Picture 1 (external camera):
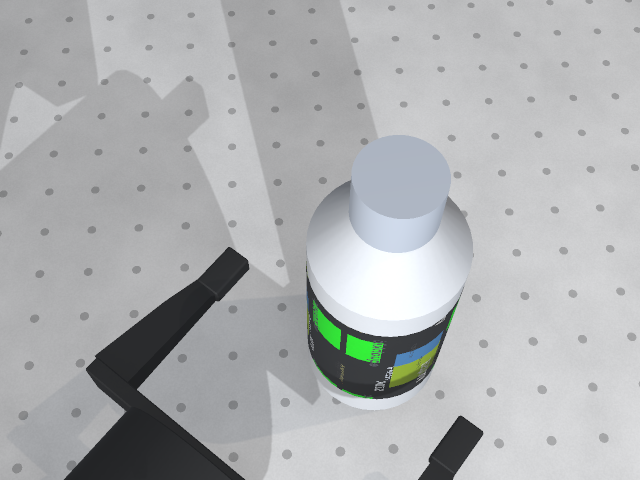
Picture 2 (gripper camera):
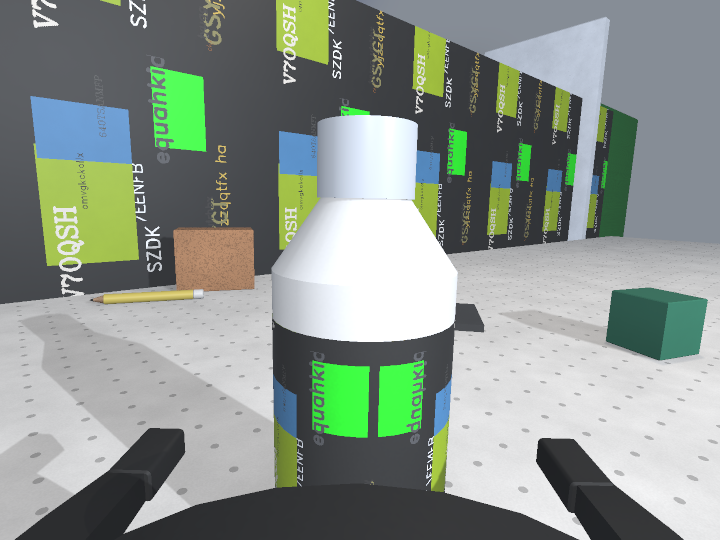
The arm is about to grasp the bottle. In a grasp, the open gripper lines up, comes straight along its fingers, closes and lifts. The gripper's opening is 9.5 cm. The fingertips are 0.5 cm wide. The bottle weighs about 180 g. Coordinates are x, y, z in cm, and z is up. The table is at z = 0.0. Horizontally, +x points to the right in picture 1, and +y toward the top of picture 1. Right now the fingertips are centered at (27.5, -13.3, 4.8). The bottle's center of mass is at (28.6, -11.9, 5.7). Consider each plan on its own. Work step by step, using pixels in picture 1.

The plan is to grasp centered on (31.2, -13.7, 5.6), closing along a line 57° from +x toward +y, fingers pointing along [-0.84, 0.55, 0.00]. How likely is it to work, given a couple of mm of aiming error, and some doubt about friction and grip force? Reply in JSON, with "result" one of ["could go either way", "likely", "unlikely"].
Open fingertips: (387, 453) and (518, 241)
Their height above the table: 5.6 cm
Way in: clear.
Between the pads: nothing. They close 0.5 cm short of it.
Answer: {"result": "unlikely"}

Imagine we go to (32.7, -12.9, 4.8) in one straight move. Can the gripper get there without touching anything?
Path of the gripper's tip: (349, 337) to (492, 327)
Height above the table: 4.8 cm to 4.8 cm
After 2.9 cm, a finger hits the bottle at (324, 263).
Answer: No

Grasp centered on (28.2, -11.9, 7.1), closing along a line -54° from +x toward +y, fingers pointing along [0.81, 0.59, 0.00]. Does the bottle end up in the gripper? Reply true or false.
Open fingertips: (292, 181) and (460, 382)
Their height above the table: 7.1 cm
Way in: clear.
The fingers overlap it by 2.3 cm from their tips.
Width at the pads: 5.2 cm
Once gripped, the pads press on it about 10° from head-on.
Weight: about 180 g
Center of mass: (381, 291)
The pads can hold that.
Answer: true
